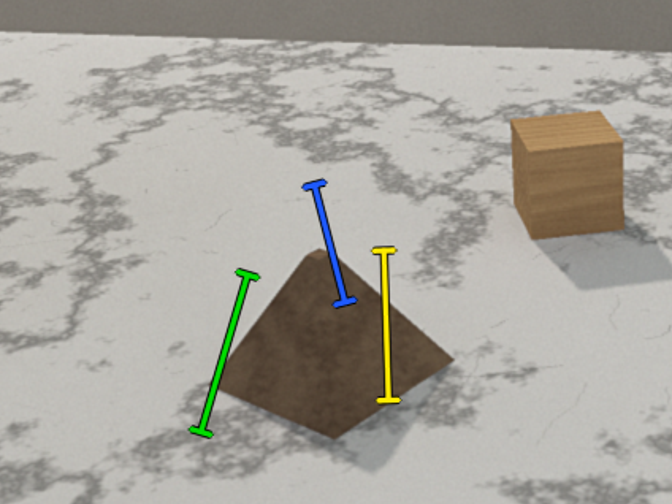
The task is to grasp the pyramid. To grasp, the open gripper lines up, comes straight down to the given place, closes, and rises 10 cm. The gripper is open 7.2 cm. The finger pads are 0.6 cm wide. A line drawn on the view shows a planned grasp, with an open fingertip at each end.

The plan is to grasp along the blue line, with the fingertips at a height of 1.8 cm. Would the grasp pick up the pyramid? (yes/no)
no
